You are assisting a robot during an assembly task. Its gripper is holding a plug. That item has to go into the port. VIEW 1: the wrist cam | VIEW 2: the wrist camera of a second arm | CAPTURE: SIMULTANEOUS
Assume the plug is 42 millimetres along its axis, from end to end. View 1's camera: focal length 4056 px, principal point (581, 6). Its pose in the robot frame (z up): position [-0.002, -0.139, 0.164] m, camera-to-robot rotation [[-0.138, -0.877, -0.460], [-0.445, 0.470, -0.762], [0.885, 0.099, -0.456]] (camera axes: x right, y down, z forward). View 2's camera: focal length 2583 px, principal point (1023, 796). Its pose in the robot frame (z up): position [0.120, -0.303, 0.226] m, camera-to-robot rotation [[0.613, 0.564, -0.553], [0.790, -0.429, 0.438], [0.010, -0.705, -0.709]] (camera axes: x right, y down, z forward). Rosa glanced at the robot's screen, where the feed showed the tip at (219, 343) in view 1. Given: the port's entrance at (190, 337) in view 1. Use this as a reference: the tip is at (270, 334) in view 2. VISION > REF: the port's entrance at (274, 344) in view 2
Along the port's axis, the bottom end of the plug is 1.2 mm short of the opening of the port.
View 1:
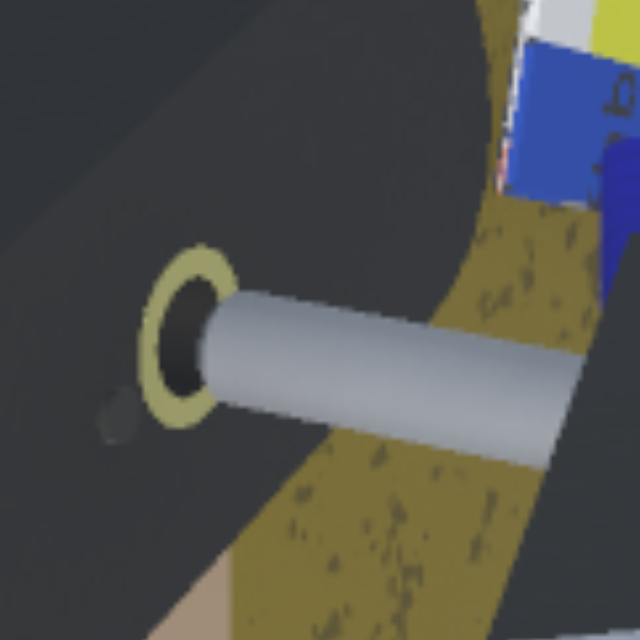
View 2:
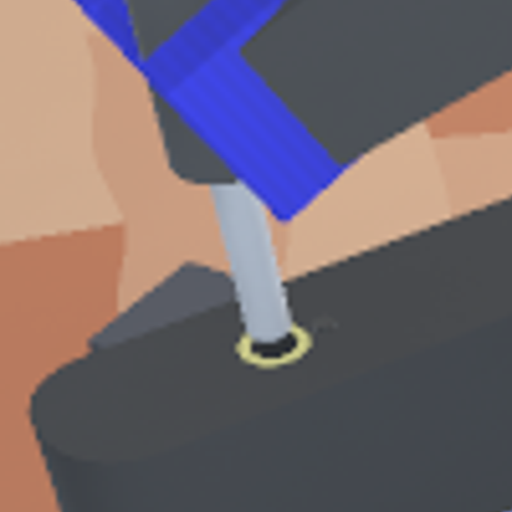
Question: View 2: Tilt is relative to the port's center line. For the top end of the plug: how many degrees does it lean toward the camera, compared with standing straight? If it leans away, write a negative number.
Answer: -2°
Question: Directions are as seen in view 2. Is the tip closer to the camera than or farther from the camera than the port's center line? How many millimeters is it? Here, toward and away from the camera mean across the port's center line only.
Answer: 0 mm
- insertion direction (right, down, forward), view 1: [-0.88, -0.10, 0.46]
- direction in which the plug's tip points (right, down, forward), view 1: [-0.89, -0.13, 0.44]
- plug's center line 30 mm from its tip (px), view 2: (194, 26)
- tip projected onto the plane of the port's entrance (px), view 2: (273, 344)
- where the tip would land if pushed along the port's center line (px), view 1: (191, 338)
